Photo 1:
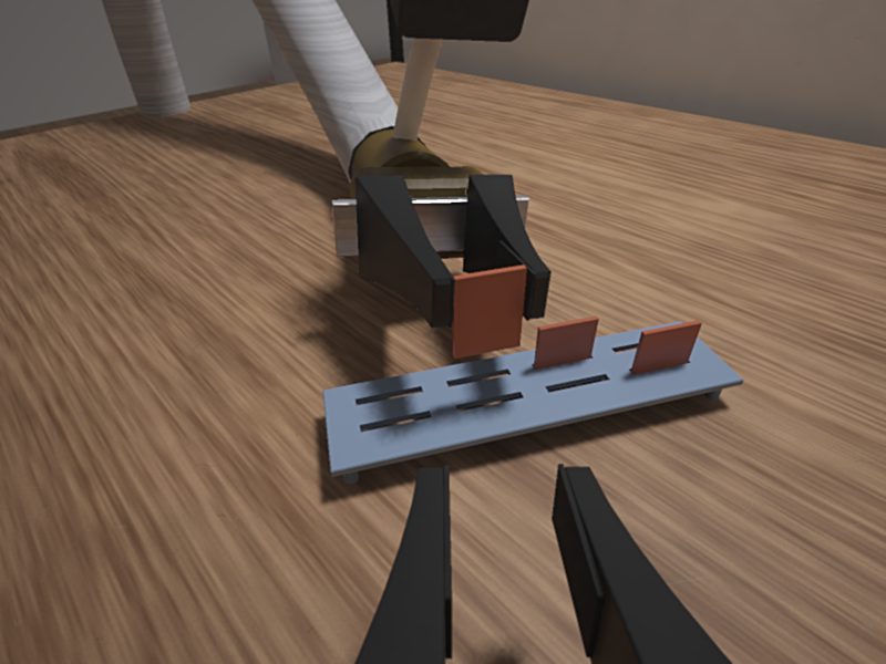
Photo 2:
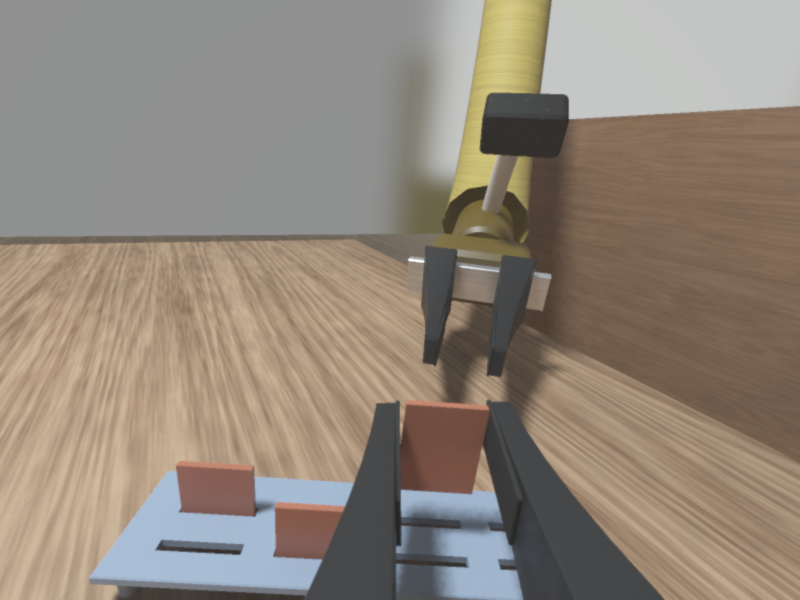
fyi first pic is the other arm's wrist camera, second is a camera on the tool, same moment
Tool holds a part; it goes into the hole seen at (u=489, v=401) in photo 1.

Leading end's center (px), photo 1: (486, 351)
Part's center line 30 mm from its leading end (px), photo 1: (489, 277)
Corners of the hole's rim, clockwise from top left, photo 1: (455, 405), (520, 391), (524, 397), (458, 411)
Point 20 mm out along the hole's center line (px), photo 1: (491, 360)
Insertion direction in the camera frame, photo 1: [0.03, 0.79, 0.61]
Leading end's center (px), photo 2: (433, 489)
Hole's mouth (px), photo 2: (425, 522)
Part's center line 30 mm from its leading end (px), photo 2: (446, 410)
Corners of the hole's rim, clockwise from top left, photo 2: (388, 515), (460, 520), (462, 529), (388, 524)
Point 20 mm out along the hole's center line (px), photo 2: (432, 477)
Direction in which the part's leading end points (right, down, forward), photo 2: [-0.09, 0.94, 0.34]
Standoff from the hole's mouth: 0.020 m
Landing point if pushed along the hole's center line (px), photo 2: (426, 536)
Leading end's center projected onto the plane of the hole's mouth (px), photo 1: (485, 392)
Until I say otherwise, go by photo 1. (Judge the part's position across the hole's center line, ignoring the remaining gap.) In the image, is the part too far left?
Yes
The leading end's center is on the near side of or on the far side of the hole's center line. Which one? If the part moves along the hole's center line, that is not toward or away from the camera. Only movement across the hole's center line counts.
Far side
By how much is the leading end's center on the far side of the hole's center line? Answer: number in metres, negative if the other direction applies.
0.005
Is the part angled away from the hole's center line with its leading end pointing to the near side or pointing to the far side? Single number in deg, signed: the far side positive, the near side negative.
0
